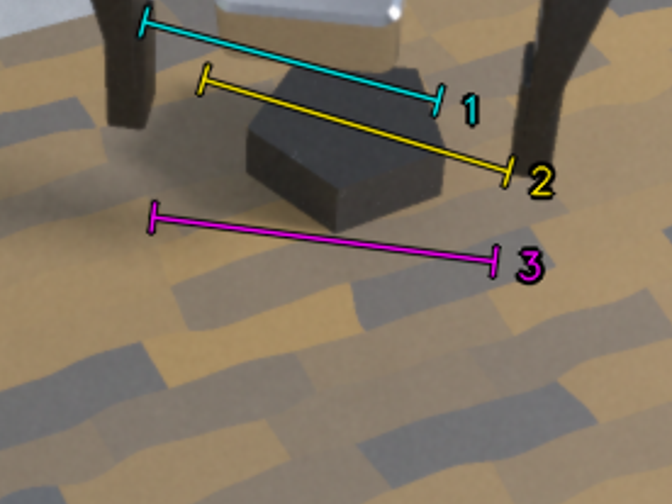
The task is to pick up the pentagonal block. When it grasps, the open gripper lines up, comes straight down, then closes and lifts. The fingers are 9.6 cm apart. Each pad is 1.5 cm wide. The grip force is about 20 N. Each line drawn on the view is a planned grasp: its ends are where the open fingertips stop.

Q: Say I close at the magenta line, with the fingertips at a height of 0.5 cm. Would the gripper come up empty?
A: Yes
